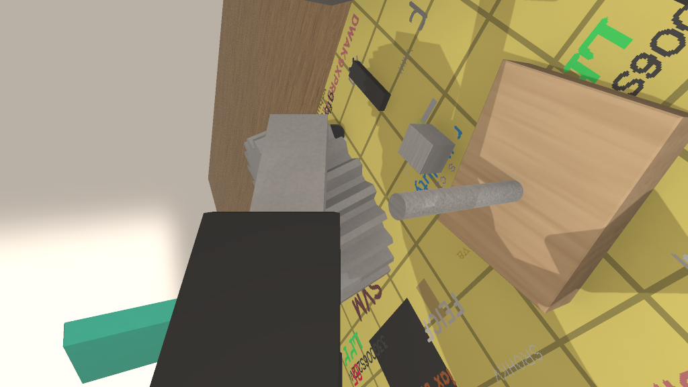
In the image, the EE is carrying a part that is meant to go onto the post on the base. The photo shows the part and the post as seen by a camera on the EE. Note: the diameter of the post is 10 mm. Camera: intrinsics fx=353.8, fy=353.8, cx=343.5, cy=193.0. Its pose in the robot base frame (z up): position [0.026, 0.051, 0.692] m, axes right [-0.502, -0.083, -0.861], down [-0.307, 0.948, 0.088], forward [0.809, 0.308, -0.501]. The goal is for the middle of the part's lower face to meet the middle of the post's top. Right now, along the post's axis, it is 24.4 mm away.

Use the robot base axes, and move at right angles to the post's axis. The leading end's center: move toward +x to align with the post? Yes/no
No
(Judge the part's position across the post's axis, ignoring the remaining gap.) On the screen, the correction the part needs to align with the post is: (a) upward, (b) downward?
(b) downward
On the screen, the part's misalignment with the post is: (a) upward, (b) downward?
(a) upward
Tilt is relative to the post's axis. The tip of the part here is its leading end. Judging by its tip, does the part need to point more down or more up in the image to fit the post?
down
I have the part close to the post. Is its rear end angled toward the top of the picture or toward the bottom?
Bottom
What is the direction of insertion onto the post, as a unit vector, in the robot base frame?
[0.00, 0.00, -1.00]
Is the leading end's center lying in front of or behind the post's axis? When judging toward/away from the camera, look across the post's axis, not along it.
In front
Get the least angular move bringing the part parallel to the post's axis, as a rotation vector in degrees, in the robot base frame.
[21, 0, 0]
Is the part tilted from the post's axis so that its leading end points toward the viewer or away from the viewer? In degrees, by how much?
Toward, 9°
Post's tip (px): (396, 206)
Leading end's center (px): (338, 198)
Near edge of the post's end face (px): (405, 205)
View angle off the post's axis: 52°
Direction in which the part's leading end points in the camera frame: [0.83, -0.43, 0.35]
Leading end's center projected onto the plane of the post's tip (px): (396, 192)
